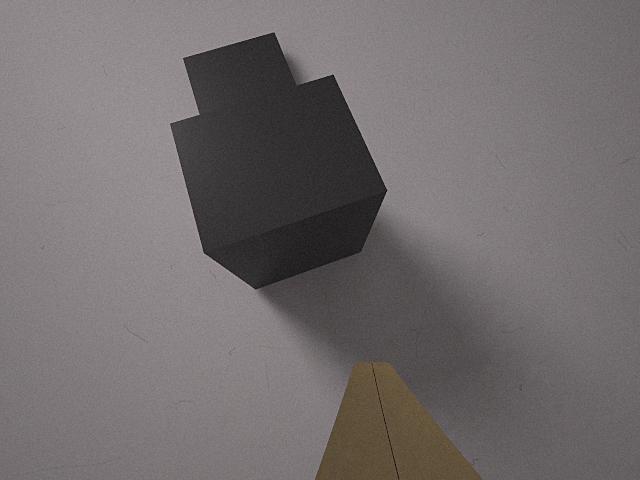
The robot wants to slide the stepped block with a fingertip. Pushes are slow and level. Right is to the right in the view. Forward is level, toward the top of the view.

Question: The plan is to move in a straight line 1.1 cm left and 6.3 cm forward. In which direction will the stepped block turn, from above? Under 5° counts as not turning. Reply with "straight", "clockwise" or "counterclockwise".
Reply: counterclockwise

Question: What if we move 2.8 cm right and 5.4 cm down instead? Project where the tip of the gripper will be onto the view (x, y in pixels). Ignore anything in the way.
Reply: [416, 357]
